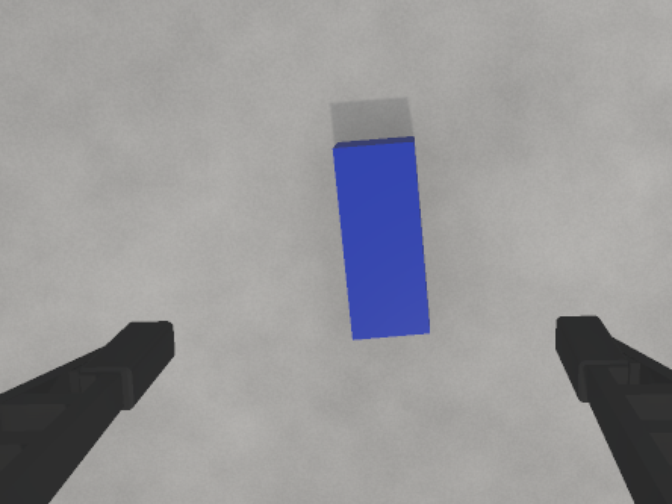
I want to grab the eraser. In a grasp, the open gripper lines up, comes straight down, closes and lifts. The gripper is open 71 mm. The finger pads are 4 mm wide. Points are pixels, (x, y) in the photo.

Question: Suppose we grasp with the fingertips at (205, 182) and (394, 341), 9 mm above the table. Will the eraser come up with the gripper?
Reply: No
